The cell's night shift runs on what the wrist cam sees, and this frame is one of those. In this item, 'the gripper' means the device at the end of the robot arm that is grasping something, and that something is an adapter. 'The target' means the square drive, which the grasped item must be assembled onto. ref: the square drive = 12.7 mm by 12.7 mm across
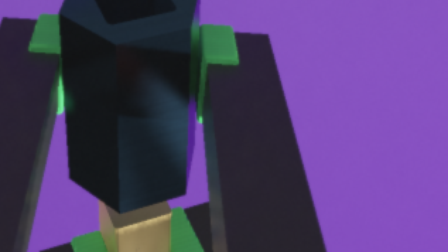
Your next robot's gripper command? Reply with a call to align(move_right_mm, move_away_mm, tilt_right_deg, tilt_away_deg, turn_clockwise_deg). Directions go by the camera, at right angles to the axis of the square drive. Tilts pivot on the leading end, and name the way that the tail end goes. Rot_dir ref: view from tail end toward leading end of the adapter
align(0.1, -0.1, 0, 0, 0)
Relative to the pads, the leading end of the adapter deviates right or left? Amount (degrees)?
right, 3°
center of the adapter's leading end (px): (133, 162)
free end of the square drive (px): (134, 198)
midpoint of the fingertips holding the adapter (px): (134, 51)
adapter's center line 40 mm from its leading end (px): (131, 5)
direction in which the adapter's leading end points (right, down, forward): [0.00, 0.86, 0.50]
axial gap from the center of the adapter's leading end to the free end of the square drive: 10 mm
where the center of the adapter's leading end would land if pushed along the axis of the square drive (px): (133, 197)
